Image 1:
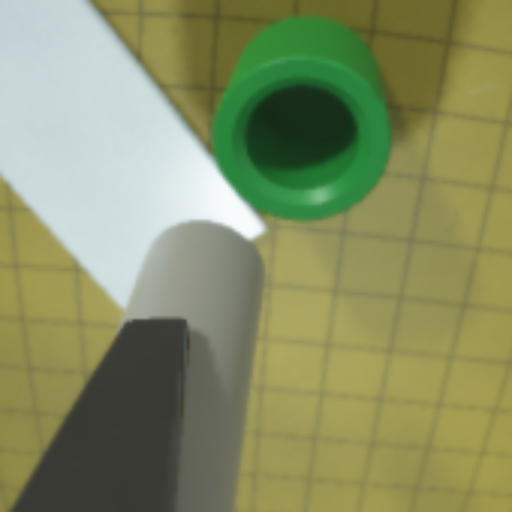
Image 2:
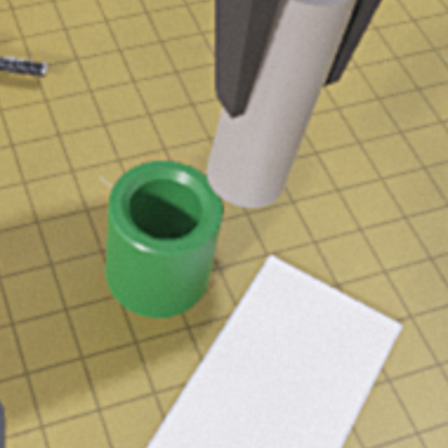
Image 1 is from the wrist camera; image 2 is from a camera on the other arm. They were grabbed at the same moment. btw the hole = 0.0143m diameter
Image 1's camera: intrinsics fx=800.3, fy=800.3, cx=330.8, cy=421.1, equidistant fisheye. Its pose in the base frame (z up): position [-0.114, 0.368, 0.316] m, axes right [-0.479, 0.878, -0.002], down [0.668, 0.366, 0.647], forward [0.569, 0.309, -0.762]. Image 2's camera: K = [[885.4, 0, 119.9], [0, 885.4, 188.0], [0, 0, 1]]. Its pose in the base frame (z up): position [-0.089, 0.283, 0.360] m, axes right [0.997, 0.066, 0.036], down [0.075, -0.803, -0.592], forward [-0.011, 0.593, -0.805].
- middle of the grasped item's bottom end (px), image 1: (204, 273)
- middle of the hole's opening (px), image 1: (301, 142)
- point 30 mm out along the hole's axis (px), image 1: (290, 258)
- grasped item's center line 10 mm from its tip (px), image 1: (190, 327)
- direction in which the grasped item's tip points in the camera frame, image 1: [0.01, -0.68, 0.73]
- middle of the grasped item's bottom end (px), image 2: (246, 175)
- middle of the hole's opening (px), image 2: (166, 204)
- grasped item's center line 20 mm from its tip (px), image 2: (271, 95)
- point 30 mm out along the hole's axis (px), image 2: (180, 98)
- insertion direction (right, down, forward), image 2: [-0.04, 0.59, 0.81]
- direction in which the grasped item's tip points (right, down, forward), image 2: [-0.08, 0.60, 0.80]
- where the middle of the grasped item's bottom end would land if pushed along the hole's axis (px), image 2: (232, 230)
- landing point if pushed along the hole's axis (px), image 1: (222, 207)

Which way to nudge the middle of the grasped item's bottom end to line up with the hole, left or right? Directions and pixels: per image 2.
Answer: left

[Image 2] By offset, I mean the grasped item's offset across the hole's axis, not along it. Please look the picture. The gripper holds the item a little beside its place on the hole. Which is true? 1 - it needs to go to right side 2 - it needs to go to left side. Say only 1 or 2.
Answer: 2

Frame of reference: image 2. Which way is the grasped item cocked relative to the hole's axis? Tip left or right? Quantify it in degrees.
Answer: 2 deg left

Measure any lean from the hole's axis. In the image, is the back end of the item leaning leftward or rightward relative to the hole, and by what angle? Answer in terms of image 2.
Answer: Rightward, 2°

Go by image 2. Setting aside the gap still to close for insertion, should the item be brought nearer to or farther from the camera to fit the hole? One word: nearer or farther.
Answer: farther
